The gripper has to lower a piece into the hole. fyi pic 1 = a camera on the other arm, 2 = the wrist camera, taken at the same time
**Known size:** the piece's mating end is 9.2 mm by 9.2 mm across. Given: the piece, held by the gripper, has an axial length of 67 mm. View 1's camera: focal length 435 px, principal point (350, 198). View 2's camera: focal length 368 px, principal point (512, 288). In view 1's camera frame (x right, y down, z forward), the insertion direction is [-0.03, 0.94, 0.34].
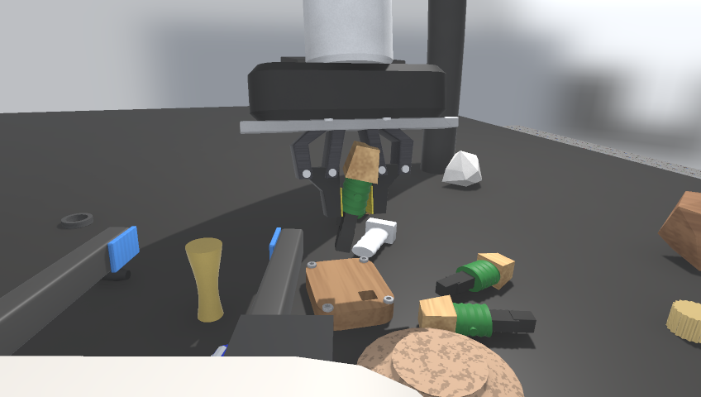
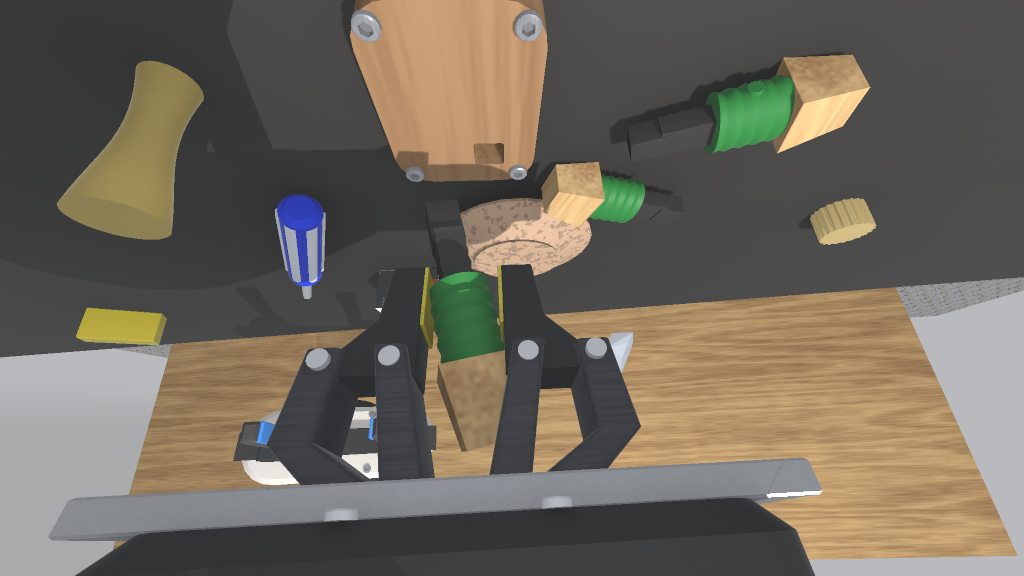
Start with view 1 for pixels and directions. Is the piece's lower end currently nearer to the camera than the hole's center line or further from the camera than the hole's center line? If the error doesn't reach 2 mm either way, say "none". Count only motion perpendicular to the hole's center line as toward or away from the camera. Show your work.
View 1: tip at (342, 248), hole at (367, 295)
View 2: tip at (440, 208), hole at (489, 154)
Let g be the gap along the axis, d the offset away from view 1's camera, and s the offset to the right in view 1
s ≈ -17.3 mm
In view 1 it looks 27.3 mm out along the axis: 0.85 g + 0.53 d + 0.02 s = 27.3
In view 2 it looks 15.2 mm out along the axis: 0.75 g - 0.63 d + 0.18 s = 15.2
Solving: g = 29.1 mm, d = 5.5 mm
Final answer: further

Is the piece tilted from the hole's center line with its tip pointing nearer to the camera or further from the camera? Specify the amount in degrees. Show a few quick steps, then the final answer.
Tip at (342, 248)
50 mm back along its center line: (360, 172)
If it were straight, that would be at (343, 172)
The difference has a component of 1.6 px further from the camera
At about 0.48 px/mm, that's 1.6 / 0.48 = 3.3 mm
Its rear end leans asin(3.3 / 50) = 4° that way, so its tip points nearer to the camera
Final answer: nearer, 4 degrees

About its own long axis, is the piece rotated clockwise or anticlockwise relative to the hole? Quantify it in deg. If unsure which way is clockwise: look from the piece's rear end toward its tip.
clockwise, 10 degrees

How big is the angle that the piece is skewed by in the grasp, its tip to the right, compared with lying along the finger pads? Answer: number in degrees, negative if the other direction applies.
-12

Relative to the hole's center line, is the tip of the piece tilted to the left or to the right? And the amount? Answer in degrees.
left, 11 degrees

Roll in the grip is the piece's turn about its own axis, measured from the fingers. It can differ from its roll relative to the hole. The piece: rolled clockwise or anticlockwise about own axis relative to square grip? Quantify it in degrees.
clockwise, 10 degrees

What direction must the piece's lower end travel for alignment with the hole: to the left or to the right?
right
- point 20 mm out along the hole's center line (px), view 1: (369, 267)
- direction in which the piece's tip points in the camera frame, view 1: [-0.22, 0.94, 0.27]
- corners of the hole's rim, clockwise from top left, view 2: (473, 143), (504, 143), (503, 163), (475, 164)
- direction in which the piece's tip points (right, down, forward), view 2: [-0.25, -0.90, 0.35]
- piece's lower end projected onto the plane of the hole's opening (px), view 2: (442, 132)
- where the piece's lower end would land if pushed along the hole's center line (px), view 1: (341, 289)

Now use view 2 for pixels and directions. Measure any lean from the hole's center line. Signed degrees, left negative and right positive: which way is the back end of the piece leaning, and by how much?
+12°

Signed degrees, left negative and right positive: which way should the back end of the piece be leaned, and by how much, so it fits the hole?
-12°
